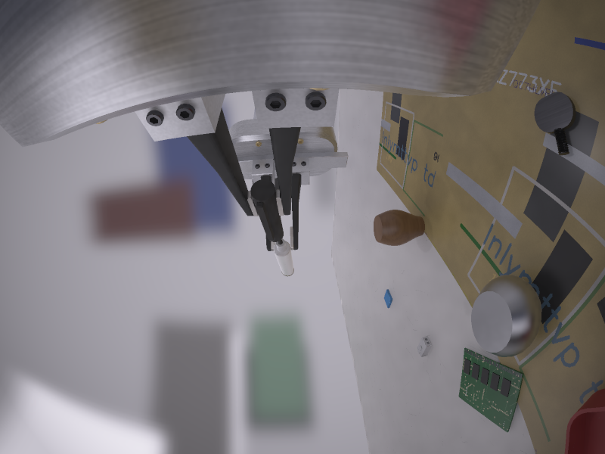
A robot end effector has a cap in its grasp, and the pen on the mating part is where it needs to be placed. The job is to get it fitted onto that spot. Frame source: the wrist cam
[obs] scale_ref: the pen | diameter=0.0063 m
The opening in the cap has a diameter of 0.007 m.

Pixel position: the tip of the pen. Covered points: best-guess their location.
(279, 238)

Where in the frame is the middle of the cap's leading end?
(275, 234)

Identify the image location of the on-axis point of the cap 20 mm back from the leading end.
(271, 219)

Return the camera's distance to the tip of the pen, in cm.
14.6 cm

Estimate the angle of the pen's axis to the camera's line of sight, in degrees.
20.4 degrees

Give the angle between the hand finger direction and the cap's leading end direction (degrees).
0.0 degrees

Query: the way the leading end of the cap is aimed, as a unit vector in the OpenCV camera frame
[0.00, 0.38, 0.93]

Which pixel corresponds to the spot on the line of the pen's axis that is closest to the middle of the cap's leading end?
(278, 234)

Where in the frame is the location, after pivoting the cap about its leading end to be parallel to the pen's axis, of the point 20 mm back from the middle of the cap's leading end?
(271, 219)

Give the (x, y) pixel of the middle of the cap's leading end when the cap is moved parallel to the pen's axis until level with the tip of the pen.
(276, 237)

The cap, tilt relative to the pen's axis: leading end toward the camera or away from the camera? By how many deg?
0.0 degrees

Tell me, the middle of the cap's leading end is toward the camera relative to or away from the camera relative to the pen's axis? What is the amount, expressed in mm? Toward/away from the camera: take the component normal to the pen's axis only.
away, 1 mm

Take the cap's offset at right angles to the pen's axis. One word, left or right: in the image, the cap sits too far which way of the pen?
left

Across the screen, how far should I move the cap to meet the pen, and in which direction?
2 mm to the right
